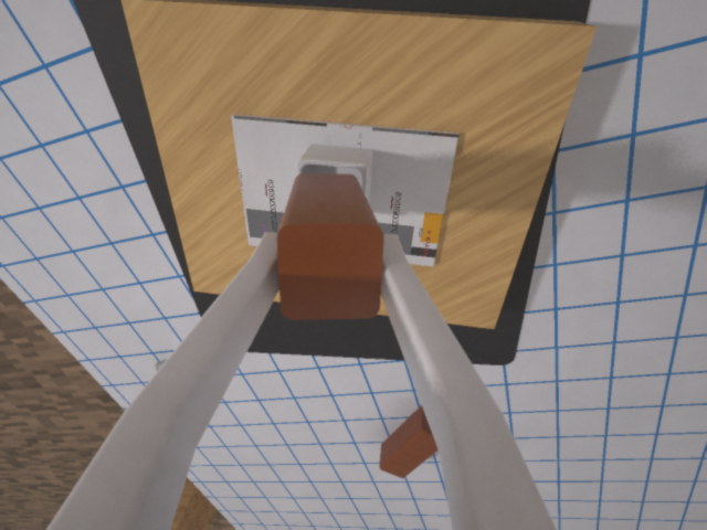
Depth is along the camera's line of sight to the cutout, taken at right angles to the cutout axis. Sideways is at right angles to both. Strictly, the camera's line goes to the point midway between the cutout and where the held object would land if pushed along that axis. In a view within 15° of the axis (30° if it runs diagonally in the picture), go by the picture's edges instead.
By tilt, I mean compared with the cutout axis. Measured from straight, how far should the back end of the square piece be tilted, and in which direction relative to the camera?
17°, away from the camera
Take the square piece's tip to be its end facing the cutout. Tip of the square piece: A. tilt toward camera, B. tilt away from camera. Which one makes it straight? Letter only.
A
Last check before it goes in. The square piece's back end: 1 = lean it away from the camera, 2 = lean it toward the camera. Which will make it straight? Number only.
1
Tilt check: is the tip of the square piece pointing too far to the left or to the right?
left
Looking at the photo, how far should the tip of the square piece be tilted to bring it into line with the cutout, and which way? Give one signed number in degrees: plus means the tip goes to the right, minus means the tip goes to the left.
6°
